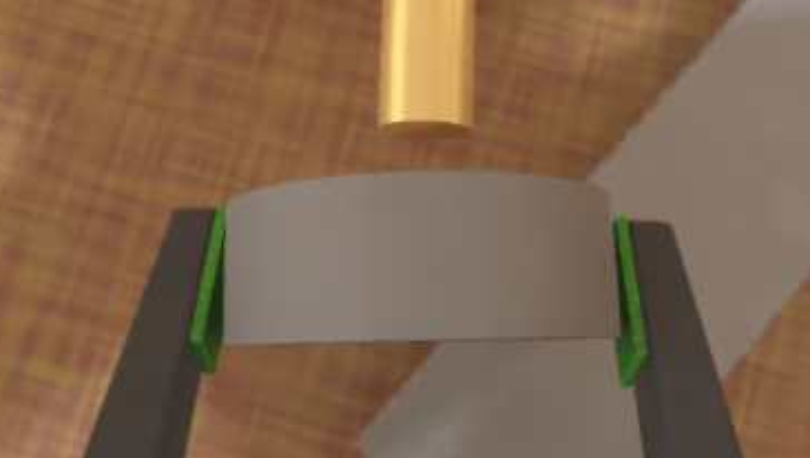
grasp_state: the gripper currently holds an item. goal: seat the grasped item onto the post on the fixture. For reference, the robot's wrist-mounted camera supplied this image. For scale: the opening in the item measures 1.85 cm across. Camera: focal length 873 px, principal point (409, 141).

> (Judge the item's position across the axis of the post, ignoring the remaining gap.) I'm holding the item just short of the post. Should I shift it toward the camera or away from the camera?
I should shift it toward the camera.

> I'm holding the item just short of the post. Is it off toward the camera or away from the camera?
It's off away from the camera.

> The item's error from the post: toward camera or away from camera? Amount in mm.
Away from camera, 3 mm.

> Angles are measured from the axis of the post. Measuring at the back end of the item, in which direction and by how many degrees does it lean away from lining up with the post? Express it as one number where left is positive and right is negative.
-3°

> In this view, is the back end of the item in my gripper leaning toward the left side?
No

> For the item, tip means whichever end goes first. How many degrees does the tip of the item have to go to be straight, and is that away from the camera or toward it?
2°, toward the camera

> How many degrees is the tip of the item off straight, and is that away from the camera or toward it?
2°, away from the camera

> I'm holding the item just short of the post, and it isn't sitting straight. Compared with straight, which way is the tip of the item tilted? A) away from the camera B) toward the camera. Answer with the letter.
A

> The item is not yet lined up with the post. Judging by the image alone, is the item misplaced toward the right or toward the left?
Toward the left

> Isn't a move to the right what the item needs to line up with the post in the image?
Yes

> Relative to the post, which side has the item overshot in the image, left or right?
Left
